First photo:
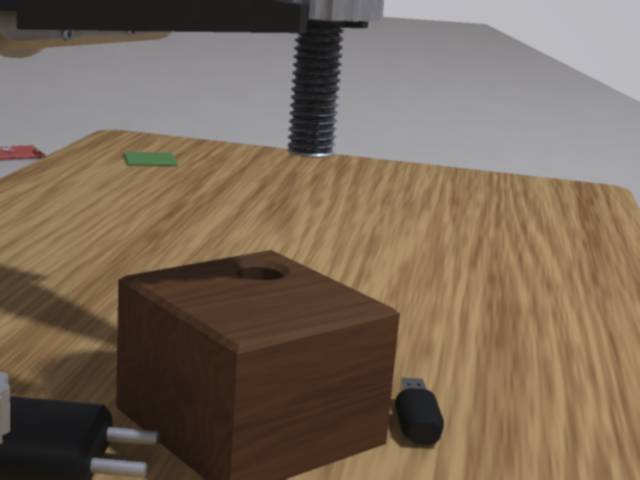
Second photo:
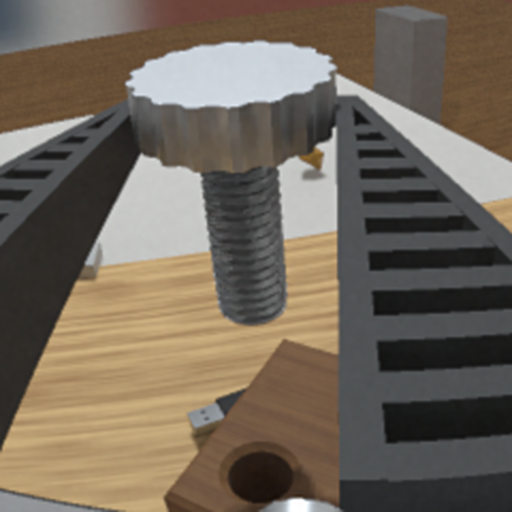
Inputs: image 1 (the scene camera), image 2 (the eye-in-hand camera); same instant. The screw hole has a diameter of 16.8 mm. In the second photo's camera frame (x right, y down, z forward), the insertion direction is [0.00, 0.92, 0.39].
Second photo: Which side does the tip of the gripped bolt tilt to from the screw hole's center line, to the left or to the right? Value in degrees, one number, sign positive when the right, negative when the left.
1

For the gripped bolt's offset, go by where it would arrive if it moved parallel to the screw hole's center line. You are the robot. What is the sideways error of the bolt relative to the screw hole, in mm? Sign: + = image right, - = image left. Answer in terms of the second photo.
+2.6 mm

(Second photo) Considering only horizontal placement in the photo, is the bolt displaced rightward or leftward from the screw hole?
It's displaced rightward.

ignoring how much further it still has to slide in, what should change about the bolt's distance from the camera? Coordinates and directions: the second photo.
make it closer

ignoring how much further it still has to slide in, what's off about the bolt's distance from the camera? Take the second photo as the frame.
it's too far

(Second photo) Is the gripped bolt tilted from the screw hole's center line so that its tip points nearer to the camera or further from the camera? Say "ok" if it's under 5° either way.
ok
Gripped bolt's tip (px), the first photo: (310, 153)
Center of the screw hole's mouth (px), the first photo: (259, 269)
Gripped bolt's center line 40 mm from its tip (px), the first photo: (319, 27)
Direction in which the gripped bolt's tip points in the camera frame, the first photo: [-0.07, 0.96, 0.28]
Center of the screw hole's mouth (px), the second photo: (259, 472)
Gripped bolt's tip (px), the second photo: (253, 305)
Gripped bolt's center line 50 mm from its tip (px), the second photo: (232, 95)
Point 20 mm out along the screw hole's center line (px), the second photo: (253, 425)
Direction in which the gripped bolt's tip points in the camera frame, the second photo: [0.02, 0.92, 0.40]
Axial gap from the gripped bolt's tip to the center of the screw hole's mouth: 43.4 mm
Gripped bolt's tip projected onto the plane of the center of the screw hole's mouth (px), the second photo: (264, 424)
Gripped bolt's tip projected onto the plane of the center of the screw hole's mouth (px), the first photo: (301, 280)
